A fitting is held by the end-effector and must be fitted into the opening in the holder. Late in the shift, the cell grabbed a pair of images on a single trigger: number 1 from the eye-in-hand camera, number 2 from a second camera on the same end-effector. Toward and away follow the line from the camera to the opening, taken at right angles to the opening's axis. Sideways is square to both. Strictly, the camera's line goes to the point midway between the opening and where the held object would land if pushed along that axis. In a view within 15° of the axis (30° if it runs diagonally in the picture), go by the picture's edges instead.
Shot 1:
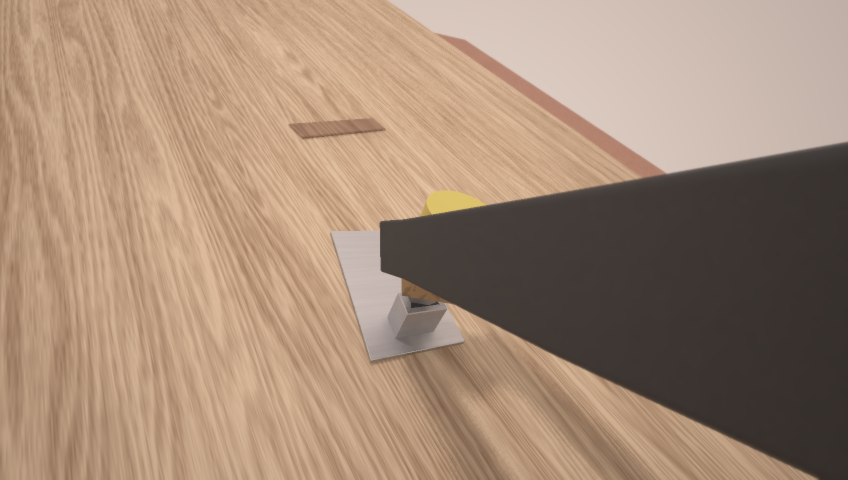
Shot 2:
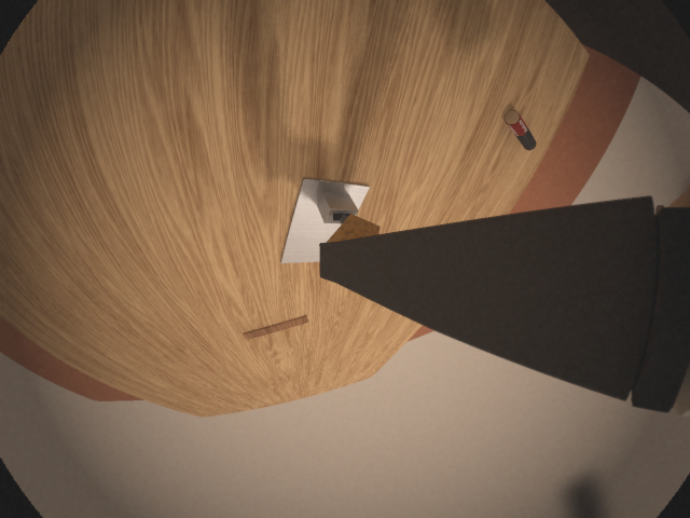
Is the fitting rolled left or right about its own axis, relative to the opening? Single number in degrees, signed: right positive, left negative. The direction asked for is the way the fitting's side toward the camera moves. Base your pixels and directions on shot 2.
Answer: 19.0
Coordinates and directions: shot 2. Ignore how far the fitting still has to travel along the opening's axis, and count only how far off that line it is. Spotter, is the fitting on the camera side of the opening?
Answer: No
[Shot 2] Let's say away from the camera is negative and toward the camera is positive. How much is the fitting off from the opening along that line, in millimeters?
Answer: -1.3 mm
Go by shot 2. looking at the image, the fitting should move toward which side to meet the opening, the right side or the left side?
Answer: the left side
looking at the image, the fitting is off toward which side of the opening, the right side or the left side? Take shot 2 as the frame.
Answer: the right side
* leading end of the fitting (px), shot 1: [419, 300]
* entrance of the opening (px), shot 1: [423, 300]
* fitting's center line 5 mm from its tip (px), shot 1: [423, 293]
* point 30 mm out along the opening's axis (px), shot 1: [449, 251]
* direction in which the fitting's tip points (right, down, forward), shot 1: [-0.33, 0.72, 0.62]
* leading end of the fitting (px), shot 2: [345, 217]
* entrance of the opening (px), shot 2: [341, 217]
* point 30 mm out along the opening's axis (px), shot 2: [360, 254]
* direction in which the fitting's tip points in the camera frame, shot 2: [-0.35, -0.75, 0.57]
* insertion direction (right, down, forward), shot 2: [-0.35, -0.75, 0.57]
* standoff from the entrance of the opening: 0.0006 m
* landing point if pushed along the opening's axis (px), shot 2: [345, 217]
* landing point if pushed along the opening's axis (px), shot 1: [418, 301]
